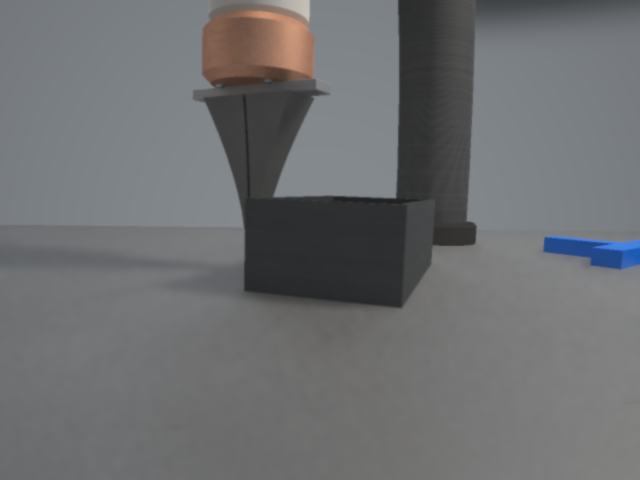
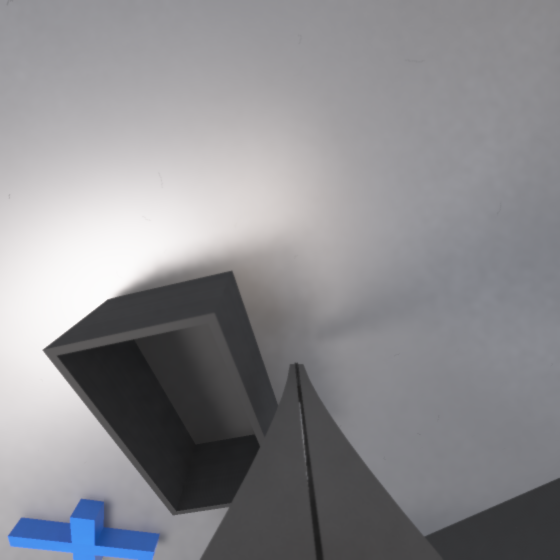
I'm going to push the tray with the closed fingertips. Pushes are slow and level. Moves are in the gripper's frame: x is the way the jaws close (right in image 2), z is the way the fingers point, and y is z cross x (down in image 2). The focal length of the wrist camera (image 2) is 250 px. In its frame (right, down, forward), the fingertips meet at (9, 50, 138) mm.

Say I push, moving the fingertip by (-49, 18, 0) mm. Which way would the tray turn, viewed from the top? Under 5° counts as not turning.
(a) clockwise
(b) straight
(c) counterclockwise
b
